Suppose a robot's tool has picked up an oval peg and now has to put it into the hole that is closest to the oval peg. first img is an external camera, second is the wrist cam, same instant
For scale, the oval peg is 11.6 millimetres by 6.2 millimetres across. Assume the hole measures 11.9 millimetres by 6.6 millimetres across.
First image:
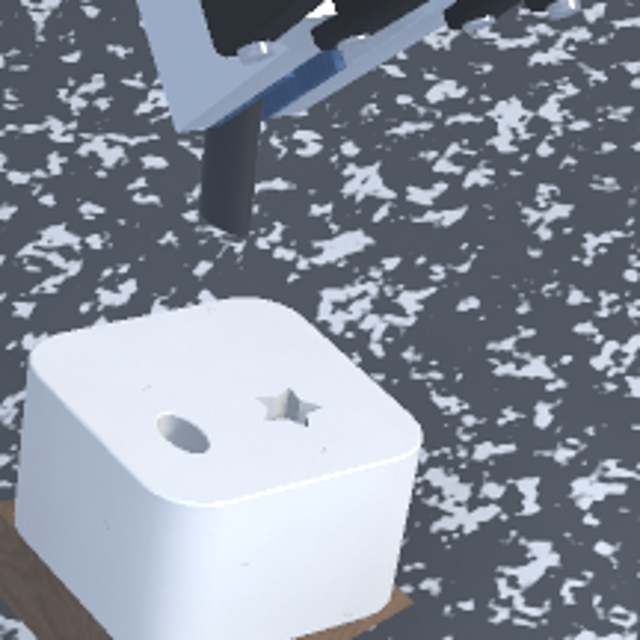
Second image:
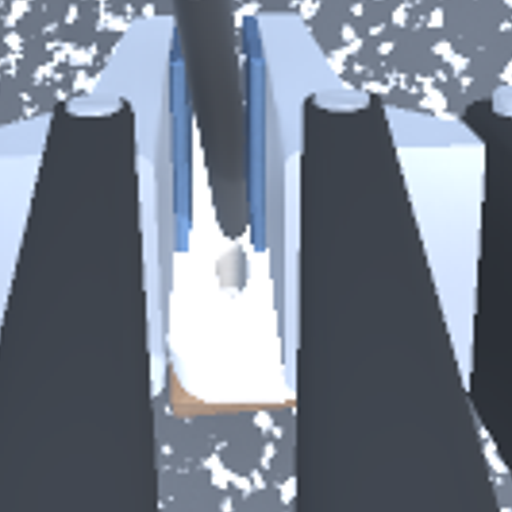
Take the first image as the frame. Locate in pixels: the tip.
[224, 218]
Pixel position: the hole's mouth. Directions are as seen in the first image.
[182, 432]
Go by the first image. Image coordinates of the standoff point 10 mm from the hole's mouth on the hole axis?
[189, 381]
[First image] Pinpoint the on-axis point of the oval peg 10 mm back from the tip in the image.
[229, 160]
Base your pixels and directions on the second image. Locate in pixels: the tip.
[233, 205]
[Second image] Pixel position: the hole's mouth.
[232, 267]
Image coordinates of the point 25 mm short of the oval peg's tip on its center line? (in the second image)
[222, 135]
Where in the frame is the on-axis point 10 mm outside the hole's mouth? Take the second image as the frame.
[232, 250]
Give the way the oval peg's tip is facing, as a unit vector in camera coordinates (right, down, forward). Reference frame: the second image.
[0.07, 0.45, 0.89]
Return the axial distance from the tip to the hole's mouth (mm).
41.5 mm
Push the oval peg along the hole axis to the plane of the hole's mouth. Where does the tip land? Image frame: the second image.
[232, 284]
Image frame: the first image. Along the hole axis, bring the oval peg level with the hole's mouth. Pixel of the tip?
[193, 444]
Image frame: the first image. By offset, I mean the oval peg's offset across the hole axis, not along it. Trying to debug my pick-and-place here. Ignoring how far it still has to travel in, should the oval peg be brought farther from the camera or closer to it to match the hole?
Farther
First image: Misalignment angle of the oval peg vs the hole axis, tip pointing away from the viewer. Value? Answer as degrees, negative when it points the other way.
2
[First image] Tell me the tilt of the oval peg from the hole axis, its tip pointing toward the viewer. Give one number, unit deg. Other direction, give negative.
-2
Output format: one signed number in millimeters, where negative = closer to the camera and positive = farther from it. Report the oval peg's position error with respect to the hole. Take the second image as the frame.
-3.5
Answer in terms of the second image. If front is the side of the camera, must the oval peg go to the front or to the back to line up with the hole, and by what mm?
To the back, 3.5 mm.
